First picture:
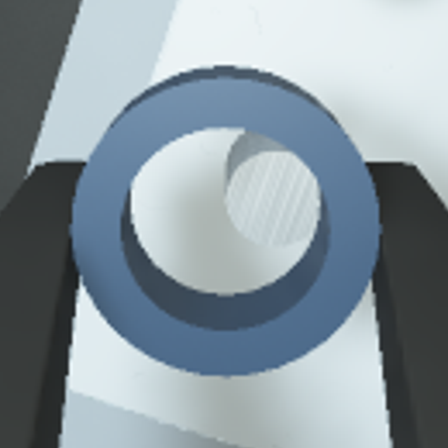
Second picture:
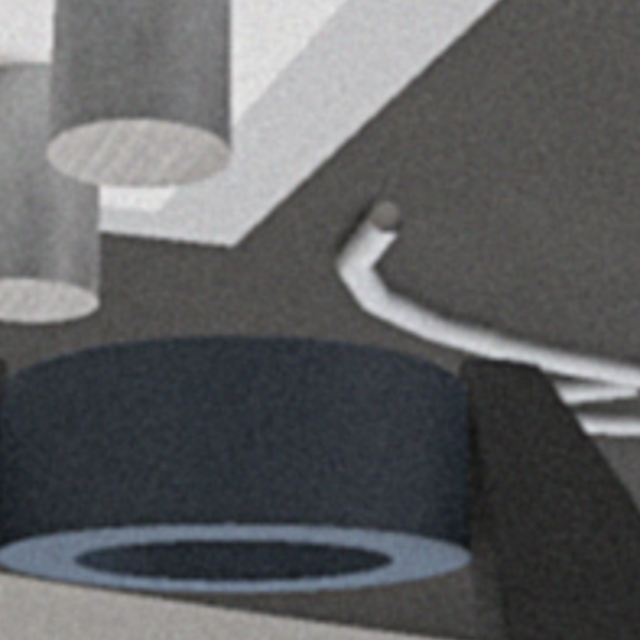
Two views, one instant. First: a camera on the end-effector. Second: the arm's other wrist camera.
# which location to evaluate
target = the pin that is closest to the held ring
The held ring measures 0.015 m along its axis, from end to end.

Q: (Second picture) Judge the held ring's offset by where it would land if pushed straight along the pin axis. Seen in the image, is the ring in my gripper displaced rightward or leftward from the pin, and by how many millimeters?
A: Rightward, 8.4 mm

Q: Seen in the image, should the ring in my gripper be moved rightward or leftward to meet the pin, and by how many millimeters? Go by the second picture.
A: Leftward, 8.4 mm

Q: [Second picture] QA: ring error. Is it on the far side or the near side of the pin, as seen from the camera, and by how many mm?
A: Far side, 4.1 mm

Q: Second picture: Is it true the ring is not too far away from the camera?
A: No

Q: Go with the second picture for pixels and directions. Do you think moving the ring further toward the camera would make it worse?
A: No
